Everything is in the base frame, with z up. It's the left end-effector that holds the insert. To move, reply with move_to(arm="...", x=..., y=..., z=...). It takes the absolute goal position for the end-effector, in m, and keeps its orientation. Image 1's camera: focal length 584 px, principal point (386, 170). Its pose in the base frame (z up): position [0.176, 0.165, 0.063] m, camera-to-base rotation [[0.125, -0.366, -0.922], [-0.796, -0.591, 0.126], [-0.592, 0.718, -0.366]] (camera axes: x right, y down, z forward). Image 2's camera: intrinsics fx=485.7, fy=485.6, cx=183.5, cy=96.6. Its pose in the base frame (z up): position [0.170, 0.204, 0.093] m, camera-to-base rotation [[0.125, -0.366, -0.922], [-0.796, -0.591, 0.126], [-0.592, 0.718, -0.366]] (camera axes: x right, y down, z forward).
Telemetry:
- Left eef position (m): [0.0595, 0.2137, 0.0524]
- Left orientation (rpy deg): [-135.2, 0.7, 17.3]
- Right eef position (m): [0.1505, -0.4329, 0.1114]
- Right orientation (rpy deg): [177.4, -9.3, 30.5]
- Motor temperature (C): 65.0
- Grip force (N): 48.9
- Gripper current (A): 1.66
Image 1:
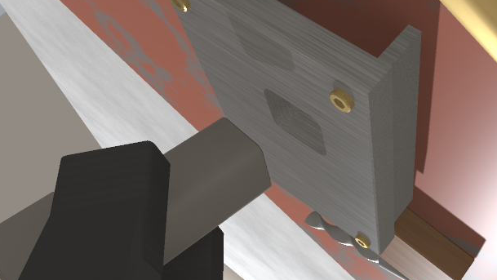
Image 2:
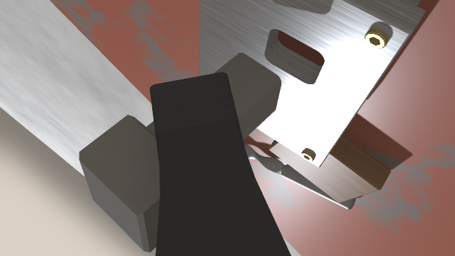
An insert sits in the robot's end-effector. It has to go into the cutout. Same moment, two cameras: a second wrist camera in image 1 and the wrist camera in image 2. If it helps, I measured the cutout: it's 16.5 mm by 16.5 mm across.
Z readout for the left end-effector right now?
0.0524

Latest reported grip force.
48.9 N

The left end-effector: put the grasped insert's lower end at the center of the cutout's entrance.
move_to(arm="left", x=0.0603, y=0.2100, z=0.0406)

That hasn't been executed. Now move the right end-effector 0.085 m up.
move_to(arm="right", x=0.1505, y=-0.4329, z=0.1964)
